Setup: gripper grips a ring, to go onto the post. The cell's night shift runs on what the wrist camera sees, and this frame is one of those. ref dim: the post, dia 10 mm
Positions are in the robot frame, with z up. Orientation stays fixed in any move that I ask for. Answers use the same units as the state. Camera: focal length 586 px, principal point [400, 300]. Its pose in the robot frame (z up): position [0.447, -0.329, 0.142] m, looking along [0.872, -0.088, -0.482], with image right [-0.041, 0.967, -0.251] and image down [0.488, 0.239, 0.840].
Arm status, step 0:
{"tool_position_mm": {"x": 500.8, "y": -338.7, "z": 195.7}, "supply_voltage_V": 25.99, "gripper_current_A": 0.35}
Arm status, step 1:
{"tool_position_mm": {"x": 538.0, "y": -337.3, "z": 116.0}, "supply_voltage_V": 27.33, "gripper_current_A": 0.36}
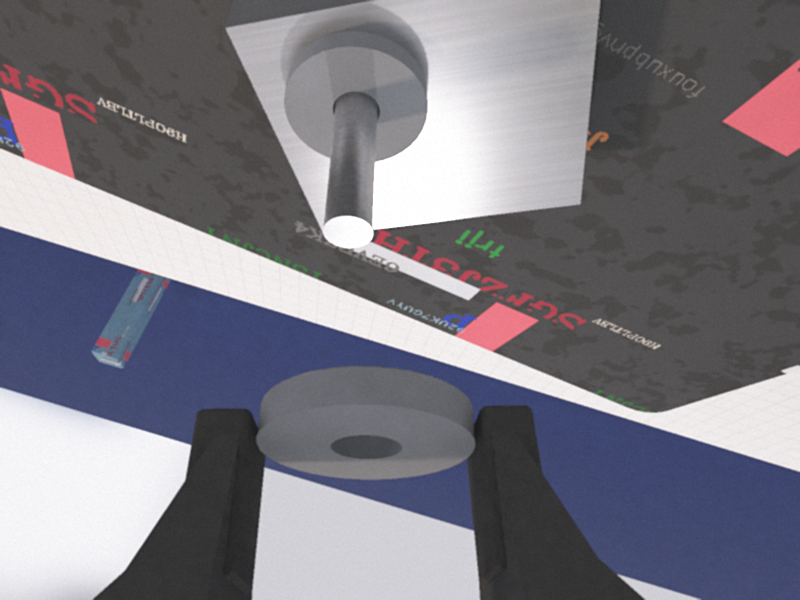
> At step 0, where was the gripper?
{"x": 500.8, "y": -338.7, "z": 195.7}
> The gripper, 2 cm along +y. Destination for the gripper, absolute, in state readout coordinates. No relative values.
{"x": 538.0, "y": -317.3, "z": 116.0}
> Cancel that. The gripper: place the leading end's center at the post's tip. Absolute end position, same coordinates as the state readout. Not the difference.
{"x": 543.5, "y": -352.1, "z": 79.3}
